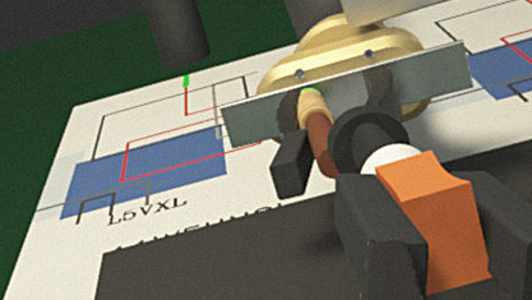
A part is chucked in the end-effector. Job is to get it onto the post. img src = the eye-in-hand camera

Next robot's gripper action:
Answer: Shift the part 8.3 mm to the left and 7.2 mm toward the bottom of the picture. Then push it straight on.
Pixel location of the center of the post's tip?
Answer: (334, 163)
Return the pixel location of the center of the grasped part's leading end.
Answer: (363, 141)
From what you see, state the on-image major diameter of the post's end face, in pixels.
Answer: 33 px
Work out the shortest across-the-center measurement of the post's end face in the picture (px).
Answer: 32 px
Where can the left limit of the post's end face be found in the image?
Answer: (317, 162)
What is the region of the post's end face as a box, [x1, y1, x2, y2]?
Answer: [317, 146, 350, 179]
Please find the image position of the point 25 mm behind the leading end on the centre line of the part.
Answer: (380, 161)
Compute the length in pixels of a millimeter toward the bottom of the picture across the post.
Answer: 3.2
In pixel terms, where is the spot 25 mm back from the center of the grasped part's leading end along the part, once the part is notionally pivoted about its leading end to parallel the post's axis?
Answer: (377, 161)
